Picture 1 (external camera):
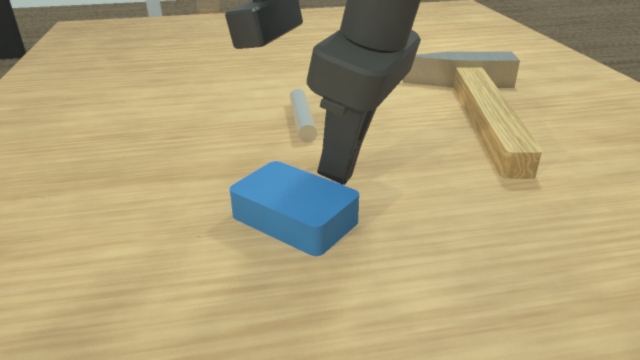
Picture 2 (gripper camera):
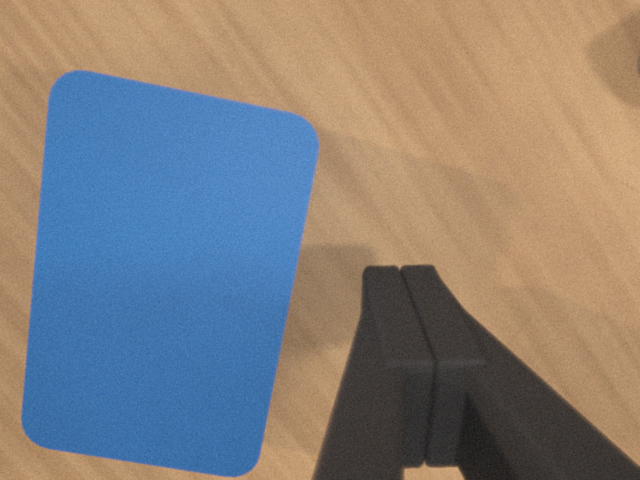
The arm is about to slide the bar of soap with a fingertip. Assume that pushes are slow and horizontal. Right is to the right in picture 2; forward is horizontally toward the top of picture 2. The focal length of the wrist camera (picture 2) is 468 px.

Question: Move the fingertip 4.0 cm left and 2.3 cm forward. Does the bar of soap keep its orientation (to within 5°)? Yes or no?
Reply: No
